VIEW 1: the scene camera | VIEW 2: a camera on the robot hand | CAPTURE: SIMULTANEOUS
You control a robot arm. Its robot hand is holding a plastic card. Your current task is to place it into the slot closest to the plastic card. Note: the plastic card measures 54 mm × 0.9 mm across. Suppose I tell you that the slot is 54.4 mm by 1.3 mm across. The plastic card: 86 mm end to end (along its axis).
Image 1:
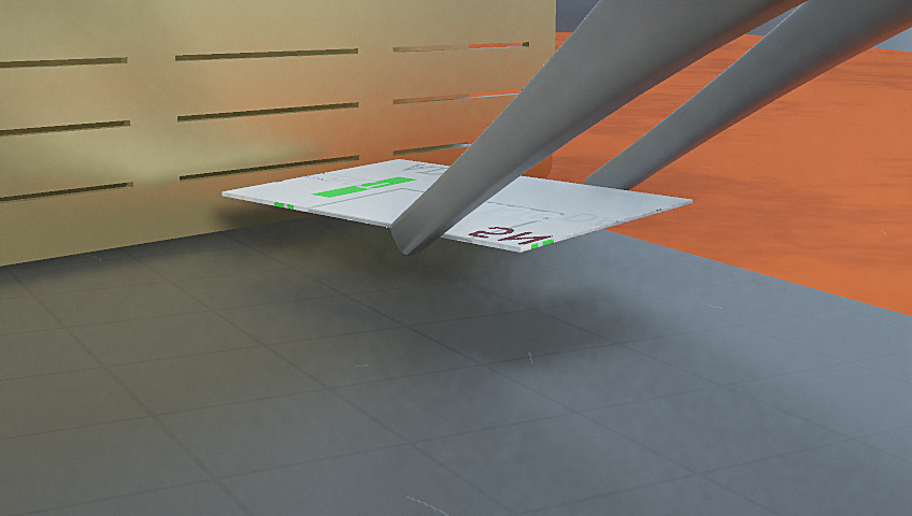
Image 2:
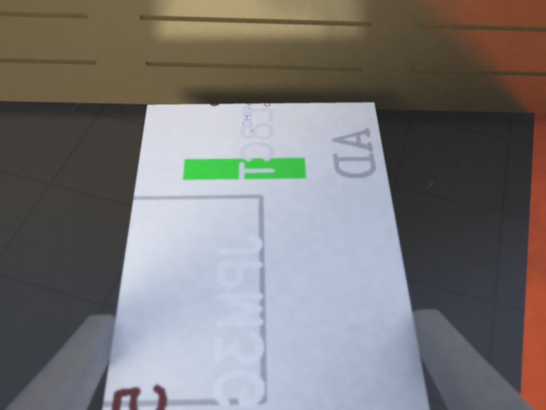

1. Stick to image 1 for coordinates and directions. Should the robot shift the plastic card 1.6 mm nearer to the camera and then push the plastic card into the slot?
No. Twist the plastic card 2 degrees clockwise, as seen from its tail end. Then make that move, and guide it straight in.
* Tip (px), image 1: [315, 176]
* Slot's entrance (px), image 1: [275, 167]
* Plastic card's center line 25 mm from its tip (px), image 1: [390, 188]
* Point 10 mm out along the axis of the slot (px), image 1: [302, 171]
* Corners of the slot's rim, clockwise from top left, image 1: [183, 175], [356, 155], [356, 160], [183, 181]
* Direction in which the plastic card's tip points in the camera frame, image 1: [-0.73, -0.15, 0.66]
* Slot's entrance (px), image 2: [255, 66]
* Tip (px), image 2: [261, 104]
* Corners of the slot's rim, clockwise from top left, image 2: [149, 61], [359, 67], [358, 71], [149, 66]
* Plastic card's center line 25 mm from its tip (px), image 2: [262, 182]
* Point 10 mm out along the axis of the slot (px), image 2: [255, 93]
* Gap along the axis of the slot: 13.2 mm
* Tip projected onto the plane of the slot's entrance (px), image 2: [260, 69]
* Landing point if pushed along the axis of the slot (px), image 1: [279, 170]
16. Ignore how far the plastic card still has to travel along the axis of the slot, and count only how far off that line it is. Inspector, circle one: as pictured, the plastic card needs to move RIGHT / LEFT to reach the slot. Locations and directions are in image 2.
Left
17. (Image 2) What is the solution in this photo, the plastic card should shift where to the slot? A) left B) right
A
